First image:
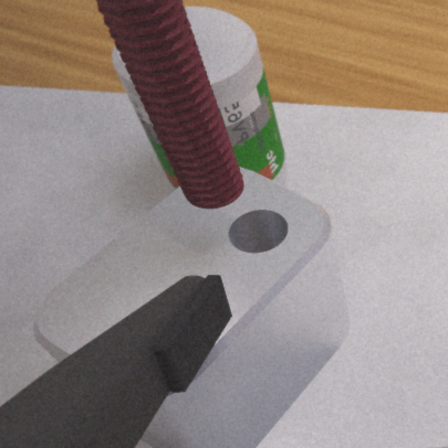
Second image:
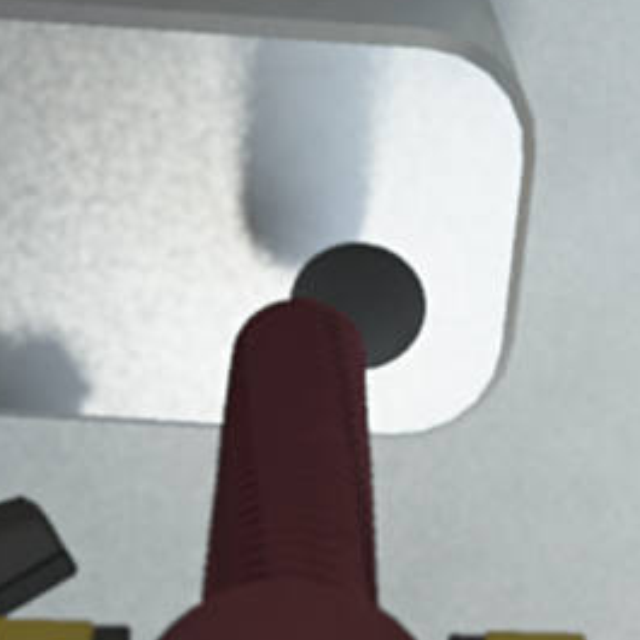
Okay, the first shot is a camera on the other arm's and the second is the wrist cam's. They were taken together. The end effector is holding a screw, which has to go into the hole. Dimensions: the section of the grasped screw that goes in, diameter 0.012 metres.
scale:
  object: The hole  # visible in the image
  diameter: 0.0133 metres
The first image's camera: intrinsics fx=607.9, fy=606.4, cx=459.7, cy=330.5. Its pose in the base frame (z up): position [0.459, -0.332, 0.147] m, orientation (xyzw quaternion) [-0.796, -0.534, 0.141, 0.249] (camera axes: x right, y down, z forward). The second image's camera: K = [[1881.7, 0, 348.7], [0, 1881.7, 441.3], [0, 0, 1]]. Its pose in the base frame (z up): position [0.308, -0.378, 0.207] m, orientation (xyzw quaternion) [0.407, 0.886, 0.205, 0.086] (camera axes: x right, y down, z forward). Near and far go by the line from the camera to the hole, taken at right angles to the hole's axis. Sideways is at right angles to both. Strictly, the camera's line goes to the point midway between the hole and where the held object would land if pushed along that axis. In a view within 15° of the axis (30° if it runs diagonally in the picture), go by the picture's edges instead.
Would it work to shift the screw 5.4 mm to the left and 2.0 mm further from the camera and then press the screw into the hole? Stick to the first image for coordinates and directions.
Not yet. That move goes the wrong way. Move the screw 5.4 mm to the right and 2.0 mm further from the camera. Then slide it straight in.
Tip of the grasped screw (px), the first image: (215, 189)
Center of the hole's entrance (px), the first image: (258, 230)
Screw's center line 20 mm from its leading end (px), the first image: (180, 103)
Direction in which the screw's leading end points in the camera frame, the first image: [-0.04, 0.55, 0.84]
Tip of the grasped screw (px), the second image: (297, 358)
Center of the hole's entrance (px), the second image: (357, 307)
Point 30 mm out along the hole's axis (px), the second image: (364, 446)
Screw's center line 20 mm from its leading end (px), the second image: (294, 461)
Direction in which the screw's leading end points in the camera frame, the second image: [-0.01, -0.43, 0.90]
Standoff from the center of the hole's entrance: 16.4 mm
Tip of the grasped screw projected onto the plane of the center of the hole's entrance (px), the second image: (299, 289)
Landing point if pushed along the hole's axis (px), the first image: (236, 243)
